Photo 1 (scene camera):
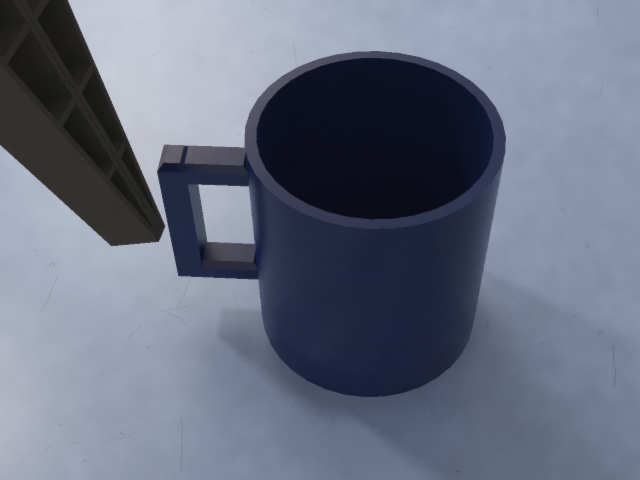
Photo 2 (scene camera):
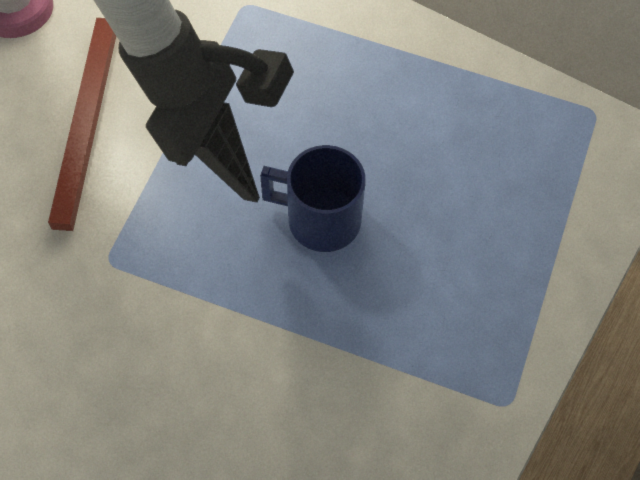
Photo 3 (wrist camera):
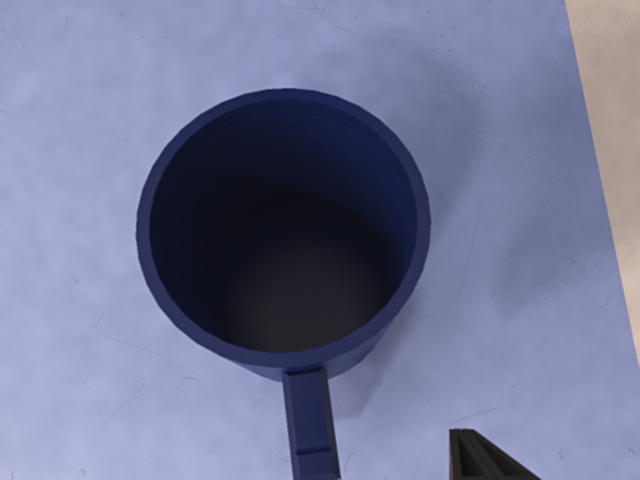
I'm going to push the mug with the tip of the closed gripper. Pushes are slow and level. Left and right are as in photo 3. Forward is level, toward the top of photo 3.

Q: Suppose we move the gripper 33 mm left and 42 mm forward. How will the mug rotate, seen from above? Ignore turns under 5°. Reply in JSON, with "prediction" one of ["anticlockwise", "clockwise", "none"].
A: {"prediction": "none"}

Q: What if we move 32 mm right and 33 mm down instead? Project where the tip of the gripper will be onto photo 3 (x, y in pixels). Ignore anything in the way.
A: (543, 451)
